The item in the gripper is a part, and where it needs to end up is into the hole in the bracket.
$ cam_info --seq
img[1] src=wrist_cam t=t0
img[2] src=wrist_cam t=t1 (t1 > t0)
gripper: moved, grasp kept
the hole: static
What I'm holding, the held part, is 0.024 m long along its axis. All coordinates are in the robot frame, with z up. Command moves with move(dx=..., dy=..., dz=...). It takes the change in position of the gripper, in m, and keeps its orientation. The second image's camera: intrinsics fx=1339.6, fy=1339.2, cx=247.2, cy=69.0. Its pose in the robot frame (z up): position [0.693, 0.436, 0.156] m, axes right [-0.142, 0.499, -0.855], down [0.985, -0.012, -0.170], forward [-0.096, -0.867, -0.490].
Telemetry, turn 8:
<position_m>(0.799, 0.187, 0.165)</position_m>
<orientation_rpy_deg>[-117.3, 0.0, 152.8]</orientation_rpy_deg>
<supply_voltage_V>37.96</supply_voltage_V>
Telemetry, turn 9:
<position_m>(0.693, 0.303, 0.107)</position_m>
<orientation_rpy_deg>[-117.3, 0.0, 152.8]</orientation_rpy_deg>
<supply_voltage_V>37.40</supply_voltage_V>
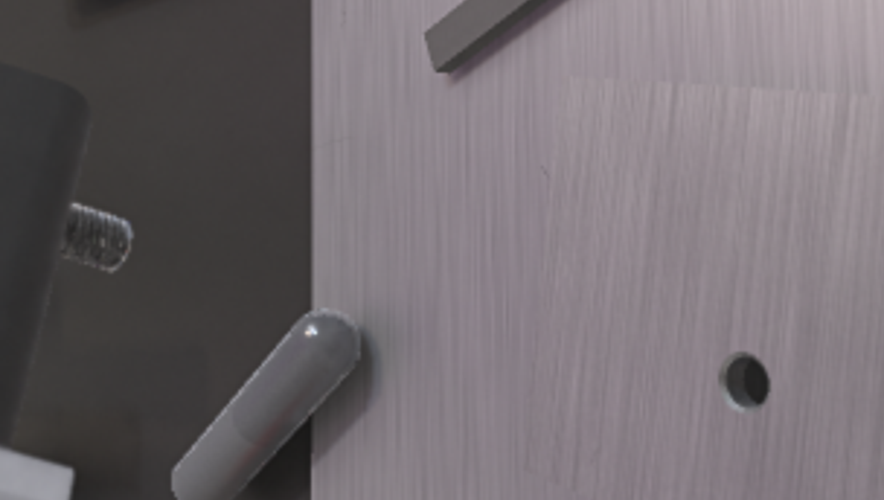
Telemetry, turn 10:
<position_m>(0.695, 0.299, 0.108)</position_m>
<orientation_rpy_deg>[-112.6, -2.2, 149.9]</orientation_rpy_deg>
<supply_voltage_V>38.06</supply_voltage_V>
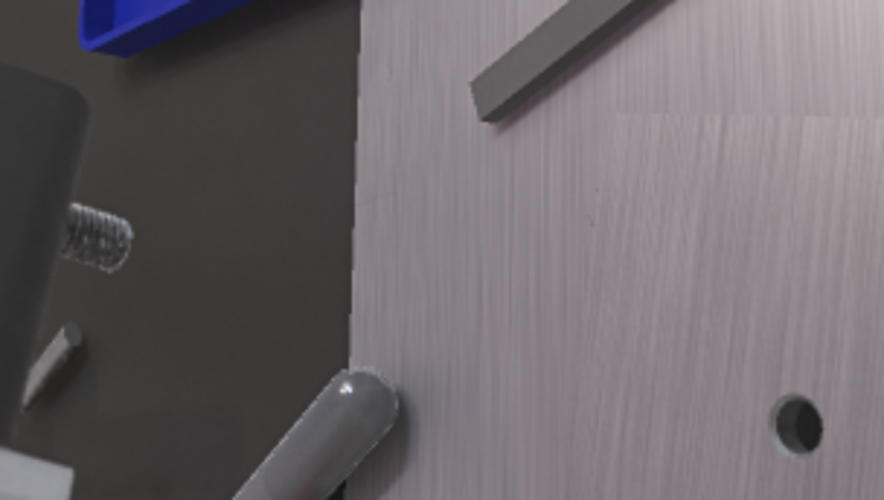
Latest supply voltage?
38.06 V

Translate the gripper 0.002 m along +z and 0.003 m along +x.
move(dx=0.003, dy=0.000, dz=0.002)
